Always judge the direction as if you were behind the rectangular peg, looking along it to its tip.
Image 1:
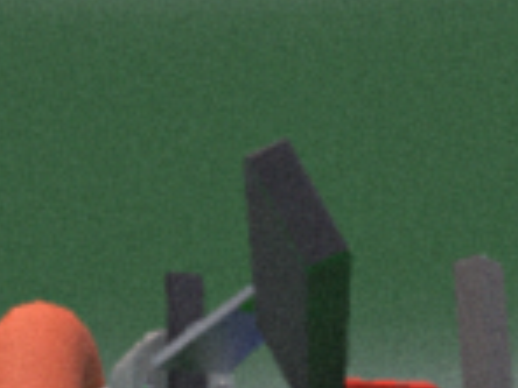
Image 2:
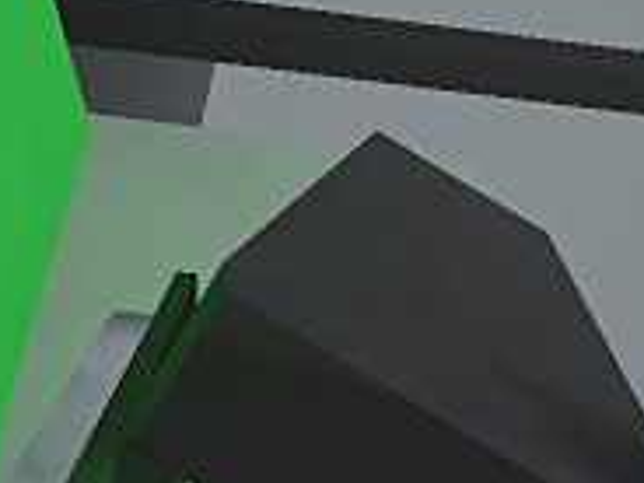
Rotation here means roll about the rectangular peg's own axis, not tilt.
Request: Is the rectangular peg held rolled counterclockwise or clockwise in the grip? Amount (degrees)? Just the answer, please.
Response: Clockwise, 24.1°
